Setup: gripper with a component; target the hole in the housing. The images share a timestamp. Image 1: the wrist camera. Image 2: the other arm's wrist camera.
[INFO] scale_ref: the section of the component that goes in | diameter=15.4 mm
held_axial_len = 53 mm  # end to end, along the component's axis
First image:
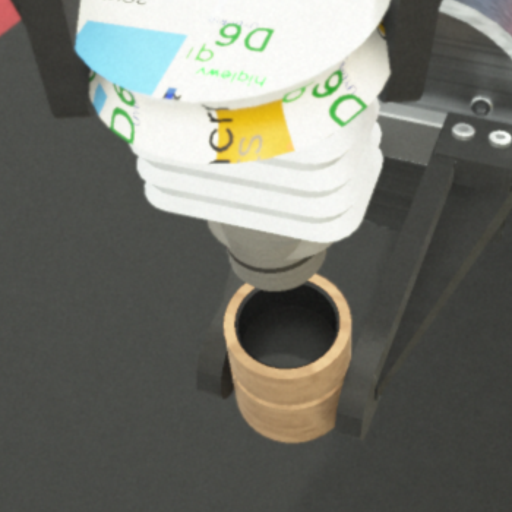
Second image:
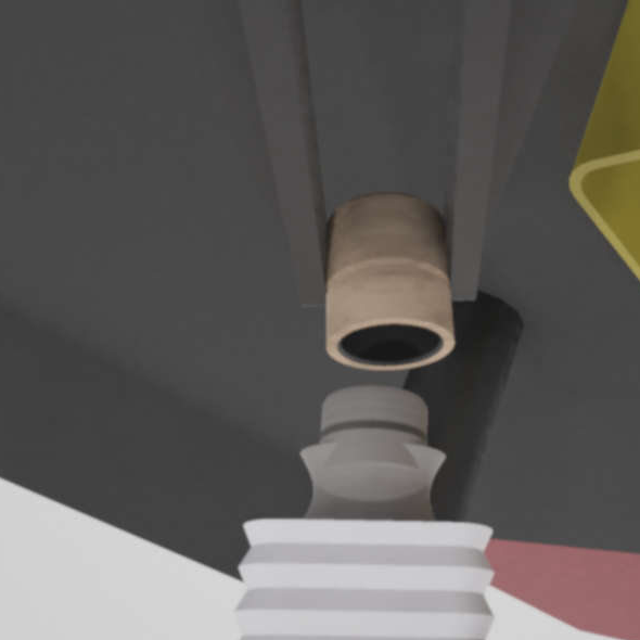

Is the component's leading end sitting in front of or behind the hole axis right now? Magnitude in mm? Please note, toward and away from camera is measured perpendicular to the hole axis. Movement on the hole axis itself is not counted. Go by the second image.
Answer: 5 mm in front
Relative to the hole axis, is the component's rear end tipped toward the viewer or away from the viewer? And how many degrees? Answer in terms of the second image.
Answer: 1 deg toward
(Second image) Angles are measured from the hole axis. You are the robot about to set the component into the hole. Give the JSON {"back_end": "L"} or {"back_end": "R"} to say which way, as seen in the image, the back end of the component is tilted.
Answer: {"back_end": "L"}
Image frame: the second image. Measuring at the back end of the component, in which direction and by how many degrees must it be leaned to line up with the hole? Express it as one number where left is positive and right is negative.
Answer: -4°
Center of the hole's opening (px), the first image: (287, 321)
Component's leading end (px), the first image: (278, 252)
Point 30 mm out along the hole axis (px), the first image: (276, 208)
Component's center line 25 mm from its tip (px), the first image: (257, 144)
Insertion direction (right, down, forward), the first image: [0.07, 0.66, 0.75]
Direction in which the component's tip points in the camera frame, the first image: [0.13, 0.68, 0.72]
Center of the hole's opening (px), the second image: (390, 346)
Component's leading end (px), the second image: (375, 403)
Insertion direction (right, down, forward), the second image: [-0.05, -0.89, 0.45]
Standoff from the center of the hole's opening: 11 mm
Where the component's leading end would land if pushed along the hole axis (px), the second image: (373, 334)
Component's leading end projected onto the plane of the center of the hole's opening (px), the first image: (282, 292)
